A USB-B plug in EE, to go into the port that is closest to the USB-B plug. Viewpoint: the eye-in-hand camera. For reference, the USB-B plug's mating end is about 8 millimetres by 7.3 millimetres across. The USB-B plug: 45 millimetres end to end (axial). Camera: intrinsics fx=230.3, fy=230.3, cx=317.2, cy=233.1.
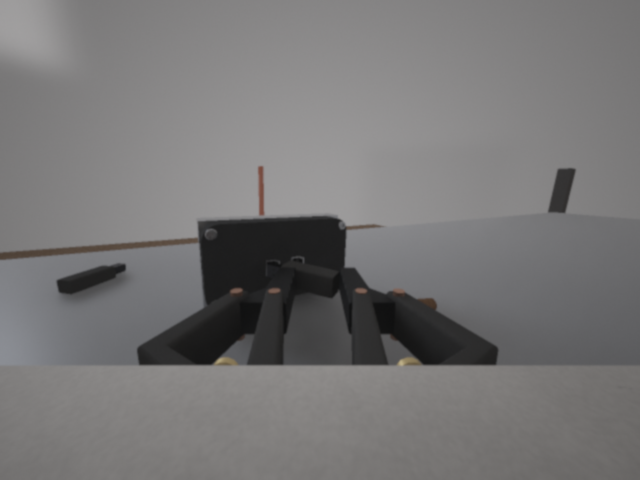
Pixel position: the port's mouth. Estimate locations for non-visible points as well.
[273, 267]

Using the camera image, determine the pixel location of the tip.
[269, 268]

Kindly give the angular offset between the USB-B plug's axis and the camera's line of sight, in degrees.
55.7°

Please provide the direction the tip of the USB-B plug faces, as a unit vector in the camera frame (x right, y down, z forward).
[-0.90, -0.14, 0.42]

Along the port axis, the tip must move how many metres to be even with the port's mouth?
0.007 m

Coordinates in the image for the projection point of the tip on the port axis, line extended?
[276, 270]

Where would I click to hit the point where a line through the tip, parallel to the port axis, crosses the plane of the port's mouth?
[266, 265]

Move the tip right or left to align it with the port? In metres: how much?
right, 0.004 m

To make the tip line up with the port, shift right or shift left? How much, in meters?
right, 0.004 m

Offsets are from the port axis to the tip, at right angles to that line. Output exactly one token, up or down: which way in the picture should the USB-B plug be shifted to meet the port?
down

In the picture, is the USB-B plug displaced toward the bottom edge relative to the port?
No

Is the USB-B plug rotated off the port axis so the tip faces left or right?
left

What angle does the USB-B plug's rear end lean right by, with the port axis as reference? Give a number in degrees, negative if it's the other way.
34.5
